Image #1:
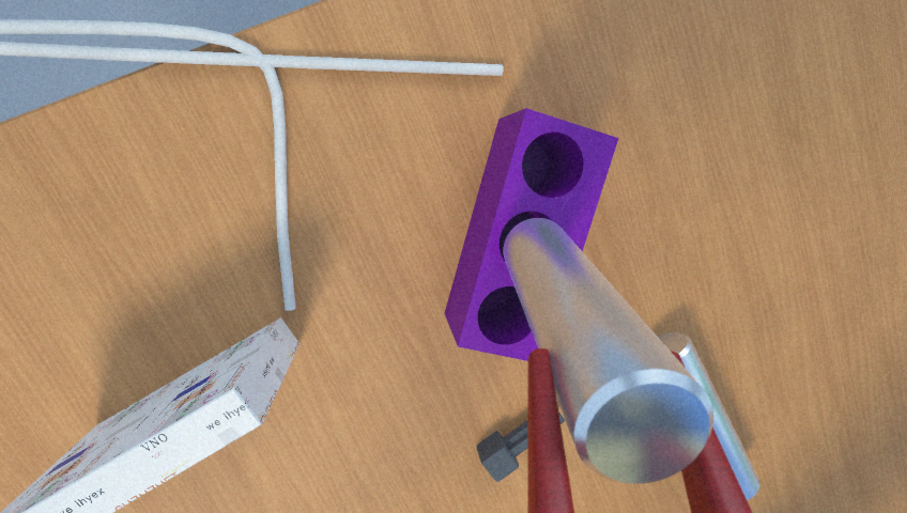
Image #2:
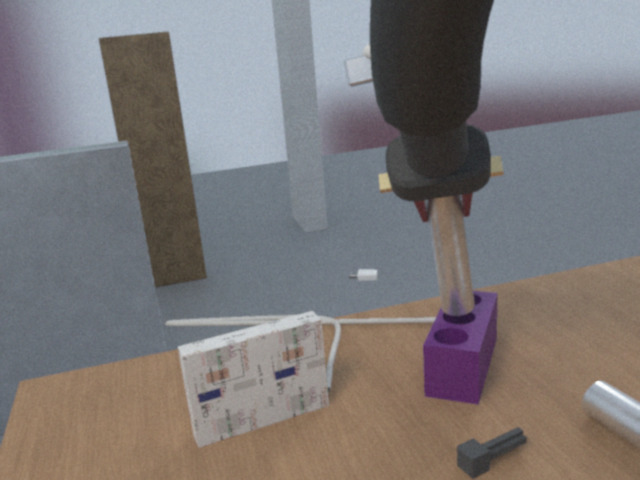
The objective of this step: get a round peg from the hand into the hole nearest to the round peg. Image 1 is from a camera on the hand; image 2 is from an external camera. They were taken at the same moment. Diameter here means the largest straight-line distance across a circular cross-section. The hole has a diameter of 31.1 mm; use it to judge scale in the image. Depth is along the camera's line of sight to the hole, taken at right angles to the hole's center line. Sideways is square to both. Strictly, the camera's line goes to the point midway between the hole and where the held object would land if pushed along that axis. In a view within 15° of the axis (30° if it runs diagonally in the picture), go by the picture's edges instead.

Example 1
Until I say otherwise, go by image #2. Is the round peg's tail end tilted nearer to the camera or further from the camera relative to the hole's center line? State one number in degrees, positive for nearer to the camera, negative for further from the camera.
9
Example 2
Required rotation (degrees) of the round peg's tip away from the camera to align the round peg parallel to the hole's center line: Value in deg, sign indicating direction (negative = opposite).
-9
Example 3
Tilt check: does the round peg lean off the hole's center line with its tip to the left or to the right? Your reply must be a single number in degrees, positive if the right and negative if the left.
6
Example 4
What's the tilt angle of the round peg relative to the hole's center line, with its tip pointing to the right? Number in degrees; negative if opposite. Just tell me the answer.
6
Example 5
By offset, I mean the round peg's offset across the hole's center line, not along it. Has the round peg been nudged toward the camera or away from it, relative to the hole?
Toward it
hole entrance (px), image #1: (529, 242)
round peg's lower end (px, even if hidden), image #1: (535, 248)
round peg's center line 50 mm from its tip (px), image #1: (560, 291)
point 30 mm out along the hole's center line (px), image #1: (550, 253)
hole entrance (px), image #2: (458, 316)
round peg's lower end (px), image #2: (458, 307)
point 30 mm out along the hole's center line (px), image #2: (458, 288)
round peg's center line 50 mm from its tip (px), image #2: (452, 263)
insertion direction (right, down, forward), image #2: [0.08, 0.93, 0.35]
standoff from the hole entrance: 10.2 mm
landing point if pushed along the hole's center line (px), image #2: (458, 317)
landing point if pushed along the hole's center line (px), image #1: (528, 244)
